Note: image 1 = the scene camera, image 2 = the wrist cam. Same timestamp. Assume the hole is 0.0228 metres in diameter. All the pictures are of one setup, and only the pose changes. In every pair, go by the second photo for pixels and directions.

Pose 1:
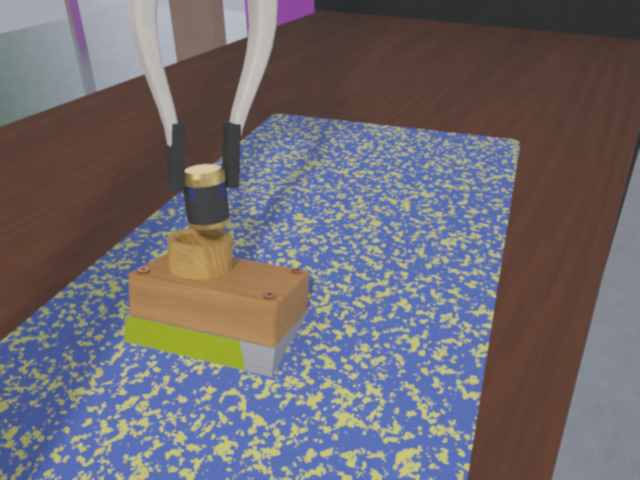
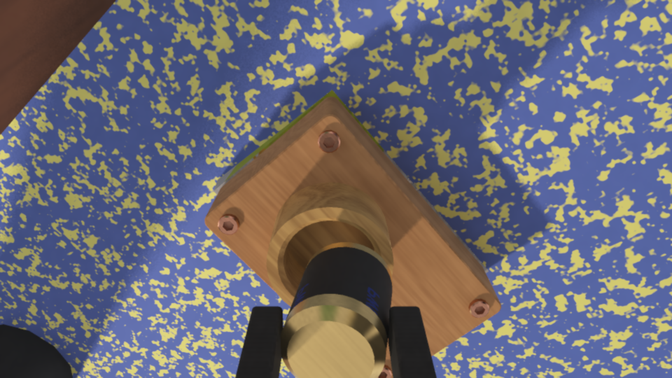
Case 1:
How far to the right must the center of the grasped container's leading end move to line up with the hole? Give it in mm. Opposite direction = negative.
-4.6
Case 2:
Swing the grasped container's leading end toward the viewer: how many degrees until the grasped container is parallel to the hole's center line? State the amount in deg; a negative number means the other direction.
0
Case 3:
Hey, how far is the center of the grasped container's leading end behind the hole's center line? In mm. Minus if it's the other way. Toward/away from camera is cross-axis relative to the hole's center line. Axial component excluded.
0.2
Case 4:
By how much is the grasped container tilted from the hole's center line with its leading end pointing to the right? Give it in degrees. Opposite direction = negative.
8
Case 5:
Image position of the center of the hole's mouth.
[330, 265]
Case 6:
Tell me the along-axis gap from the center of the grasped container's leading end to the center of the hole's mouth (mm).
5.2 mm

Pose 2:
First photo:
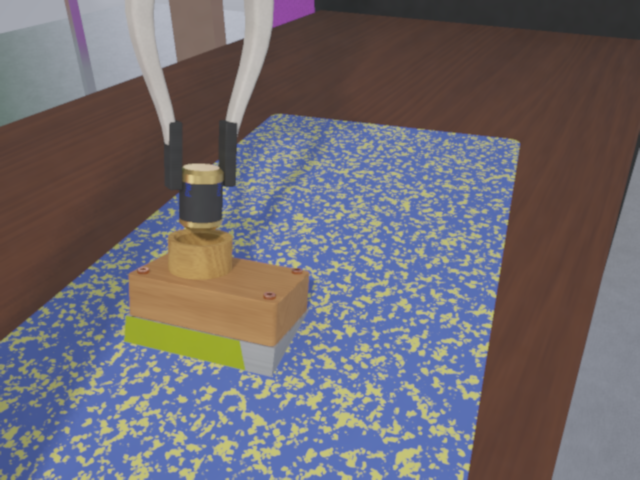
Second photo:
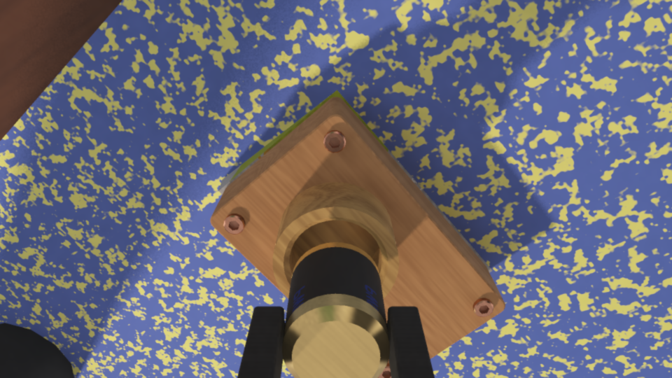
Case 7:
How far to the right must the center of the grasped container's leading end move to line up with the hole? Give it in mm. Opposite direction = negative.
0.0
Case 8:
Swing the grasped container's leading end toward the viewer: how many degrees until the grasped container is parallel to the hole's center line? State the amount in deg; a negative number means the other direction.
0
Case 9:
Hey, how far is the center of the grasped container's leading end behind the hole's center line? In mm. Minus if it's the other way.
0.1
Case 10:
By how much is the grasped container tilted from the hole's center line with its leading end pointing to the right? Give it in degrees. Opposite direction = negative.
0
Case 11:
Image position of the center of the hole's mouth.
[335, 264]
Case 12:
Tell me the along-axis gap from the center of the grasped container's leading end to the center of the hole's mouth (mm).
5.6 mm
